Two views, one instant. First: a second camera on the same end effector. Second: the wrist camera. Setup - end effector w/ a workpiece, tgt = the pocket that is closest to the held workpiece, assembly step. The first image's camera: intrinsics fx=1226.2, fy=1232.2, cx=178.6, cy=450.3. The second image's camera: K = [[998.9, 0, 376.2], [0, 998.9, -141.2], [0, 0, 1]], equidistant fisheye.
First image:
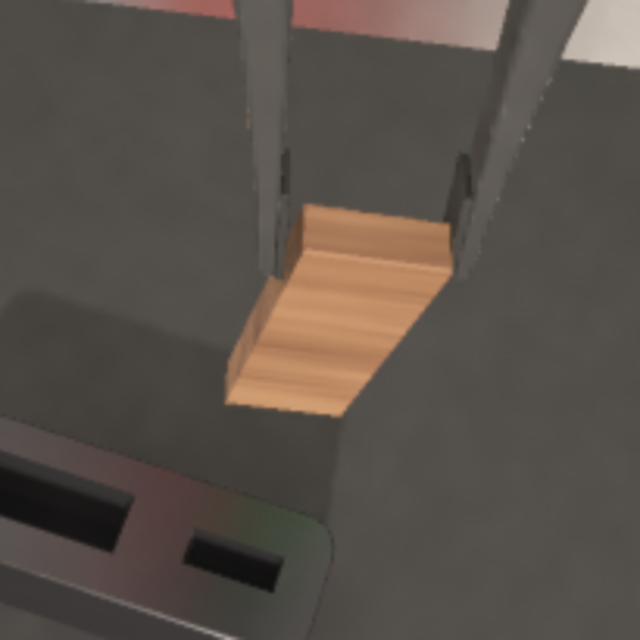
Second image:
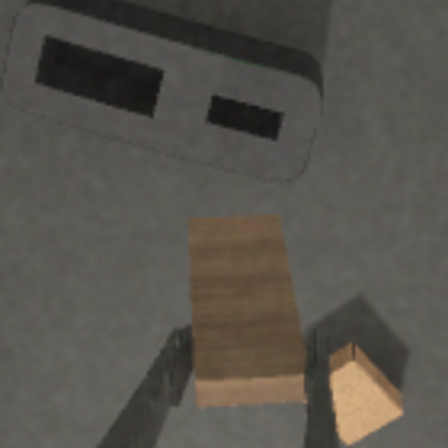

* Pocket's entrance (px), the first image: [233, 560]
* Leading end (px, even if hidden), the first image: [283, 390]
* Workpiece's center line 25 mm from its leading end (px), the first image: [320, 330]
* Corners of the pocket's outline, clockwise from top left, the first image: [194, 527], [285, 557], [273, 593], [181, 562]
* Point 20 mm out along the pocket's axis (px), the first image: [240, 525]
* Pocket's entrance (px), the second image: [244, 117]
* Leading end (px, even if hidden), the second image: [234, 229]
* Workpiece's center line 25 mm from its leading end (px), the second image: [241, 294]
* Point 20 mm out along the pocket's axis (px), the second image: [240, 141]
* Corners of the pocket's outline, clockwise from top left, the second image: [212, 94], [284, 113], [276, 141], [205, 122]
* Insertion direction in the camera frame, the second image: [-0.07, -0.07, 1.00]
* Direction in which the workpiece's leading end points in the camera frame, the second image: [-0.18, -0.20, 0.96]
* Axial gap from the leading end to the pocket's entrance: 7.8 cm
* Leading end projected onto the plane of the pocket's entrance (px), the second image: [253, 117]
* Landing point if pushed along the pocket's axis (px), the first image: [244, 559]
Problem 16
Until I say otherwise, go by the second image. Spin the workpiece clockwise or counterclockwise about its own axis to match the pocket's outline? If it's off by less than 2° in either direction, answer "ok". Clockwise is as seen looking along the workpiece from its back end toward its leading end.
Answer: Clockwise
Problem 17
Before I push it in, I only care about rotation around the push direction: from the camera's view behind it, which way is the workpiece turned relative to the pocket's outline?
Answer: Counterclockwise
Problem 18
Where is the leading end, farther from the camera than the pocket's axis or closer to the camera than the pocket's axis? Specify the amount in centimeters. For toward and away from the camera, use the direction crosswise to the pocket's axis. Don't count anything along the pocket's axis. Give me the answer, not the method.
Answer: 0.1 cm closer
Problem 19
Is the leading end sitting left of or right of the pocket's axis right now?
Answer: Right
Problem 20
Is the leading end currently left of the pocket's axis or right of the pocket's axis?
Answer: Right
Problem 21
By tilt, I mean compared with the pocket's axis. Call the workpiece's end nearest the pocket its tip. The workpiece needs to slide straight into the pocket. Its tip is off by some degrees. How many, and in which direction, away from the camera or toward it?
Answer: 6 degrees, toward the camera.
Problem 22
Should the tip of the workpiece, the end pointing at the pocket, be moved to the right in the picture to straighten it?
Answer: Yes
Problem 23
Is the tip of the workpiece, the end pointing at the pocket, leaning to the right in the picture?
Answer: No
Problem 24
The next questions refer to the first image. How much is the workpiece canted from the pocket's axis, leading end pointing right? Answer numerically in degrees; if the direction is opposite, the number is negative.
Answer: -8
